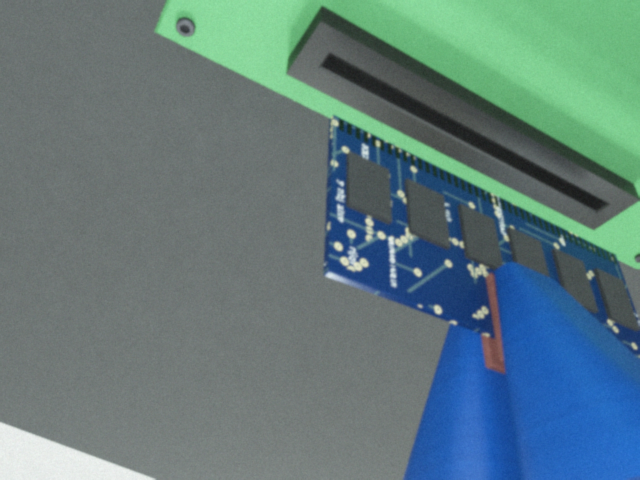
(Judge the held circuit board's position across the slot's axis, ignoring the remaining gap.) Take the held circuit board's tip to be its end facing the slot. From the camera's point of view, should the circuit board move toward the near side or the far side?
Toward the near side.

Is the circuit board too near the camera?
No

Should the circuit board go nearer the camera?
Yes
